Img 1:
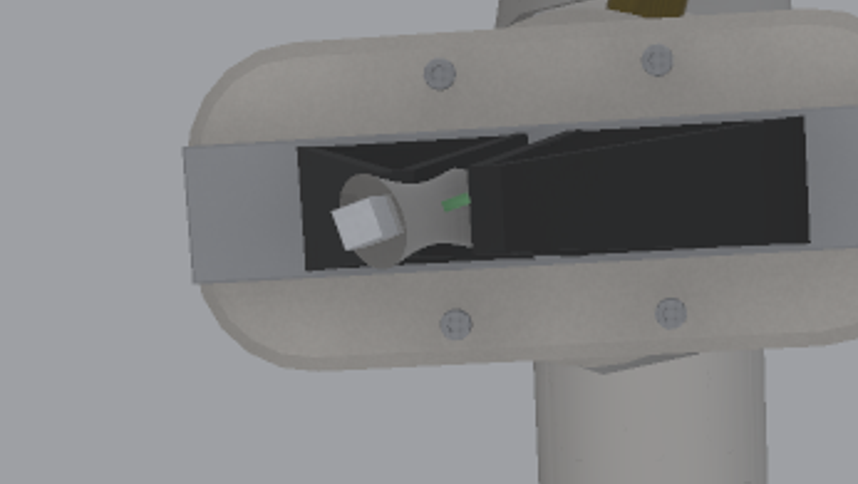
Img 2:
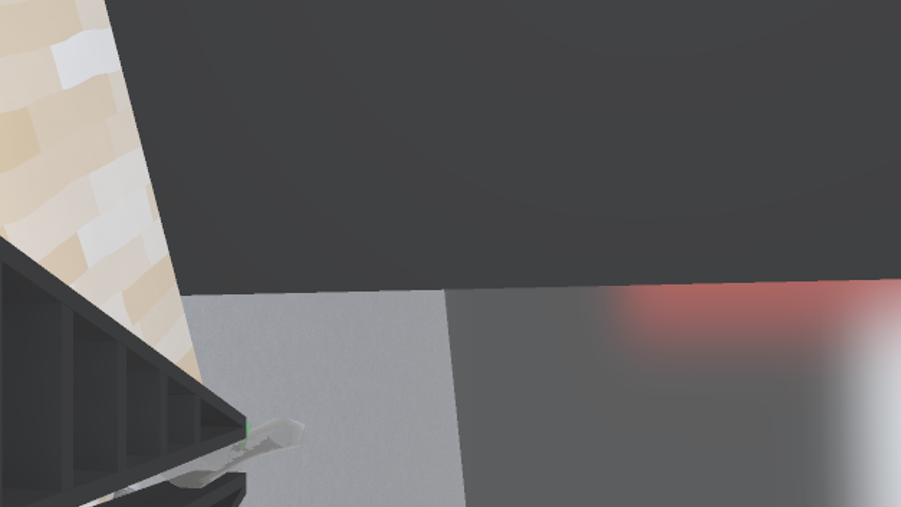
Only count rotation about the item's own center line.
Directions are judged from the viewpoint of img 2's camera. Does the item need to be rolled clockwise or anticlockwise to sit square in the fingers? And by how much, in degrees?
anticlockwise, 16.8°
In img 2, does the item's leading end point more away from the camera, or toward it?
away
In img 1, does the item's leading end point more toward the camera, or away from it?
toward
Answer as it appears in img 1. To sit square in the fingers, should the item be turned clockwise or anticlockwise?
clockwise
